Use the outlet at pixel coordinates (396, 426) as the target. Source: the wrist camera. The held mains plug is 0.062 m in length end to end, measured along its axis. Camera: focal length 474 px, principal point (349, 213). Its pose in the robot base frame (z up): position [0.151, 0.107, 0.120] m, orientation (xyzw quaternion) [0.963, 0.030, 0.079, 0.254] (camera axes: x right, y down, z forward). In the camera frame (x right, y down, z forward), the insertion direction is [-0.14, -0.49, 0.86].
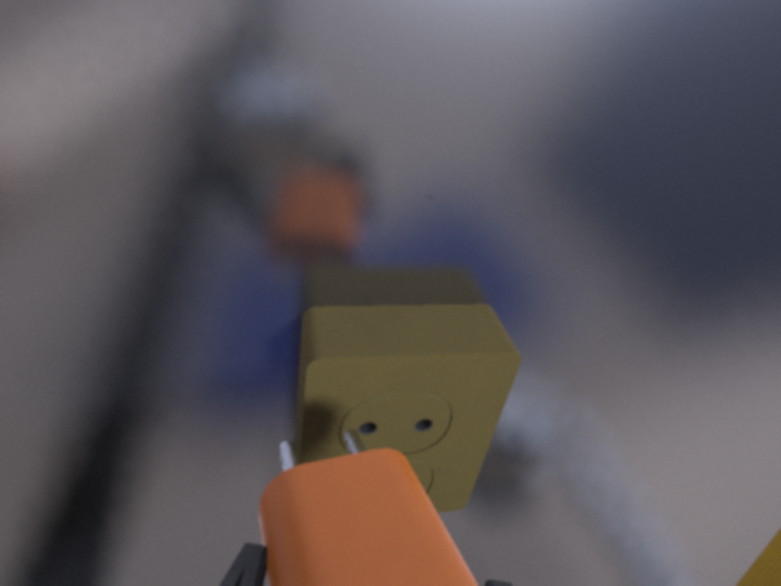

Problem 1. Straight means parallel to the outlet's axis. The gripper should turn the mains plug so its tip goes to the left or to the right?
So the tip goes to the right.
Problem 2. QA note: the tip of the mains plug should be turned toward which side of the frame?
Right
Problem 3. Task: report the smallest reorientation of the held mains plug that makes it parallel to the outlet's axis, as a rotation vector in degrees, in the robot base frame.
[15, -8, 0]
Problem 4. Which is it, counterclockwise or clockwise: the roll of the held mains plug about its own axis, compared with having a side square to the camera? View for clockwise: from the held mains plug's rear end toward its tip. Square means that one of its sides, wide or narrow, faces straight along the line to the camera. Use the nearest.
clockwise
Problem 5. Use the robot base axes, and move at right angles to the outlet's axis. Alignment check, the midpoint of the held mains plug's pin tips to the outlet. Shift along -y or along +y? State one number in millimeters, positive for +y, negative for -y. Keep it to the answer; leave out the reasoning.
-12.4
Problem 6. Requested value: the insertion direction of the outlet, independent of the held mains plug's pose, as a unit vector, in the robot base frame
[0.00, 0.00, -1.00]
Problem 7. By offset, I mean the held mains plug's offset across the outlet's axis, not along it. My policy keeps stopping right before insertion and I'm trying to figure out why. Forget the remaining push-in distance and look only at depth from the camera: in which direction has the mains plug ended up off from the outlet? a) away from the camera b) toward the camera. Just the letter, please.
b
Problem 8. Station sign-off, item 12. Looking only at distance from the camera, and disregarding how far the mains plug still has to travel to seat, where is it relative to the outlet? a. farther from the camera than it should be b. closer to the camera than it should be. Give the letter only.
b
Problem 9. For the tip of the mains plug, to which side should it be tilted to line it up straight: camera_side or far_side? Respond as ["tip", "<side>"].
["tip", "camera_side"]
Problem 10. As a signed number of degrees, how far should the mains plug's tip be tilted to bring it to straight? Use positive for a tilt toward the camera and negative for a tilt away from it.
+13.2°
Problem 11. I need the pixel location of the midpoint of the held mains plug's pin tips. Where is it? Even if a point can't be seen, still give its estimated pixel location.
(318, 440)
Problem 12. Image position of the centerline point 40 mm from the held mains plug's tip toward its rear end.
(364, 571)
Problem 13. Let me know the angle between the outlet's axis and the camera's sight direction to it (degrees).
55.6°
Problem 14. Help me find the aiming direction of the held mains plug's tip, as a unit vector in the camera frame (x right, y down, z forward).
[-0.30, -0.25, 0.92]
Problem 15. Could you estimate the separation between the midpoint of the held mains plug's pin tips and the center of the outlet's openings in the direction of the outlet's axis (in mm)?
11.7 mm
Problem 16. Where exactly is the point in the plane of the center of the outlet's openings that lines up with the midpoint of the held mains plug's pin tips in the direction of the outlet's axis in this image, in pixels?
(315, 405)
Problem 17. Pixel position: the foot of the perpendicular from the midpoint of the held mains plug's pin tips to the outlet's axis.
(404, 460)
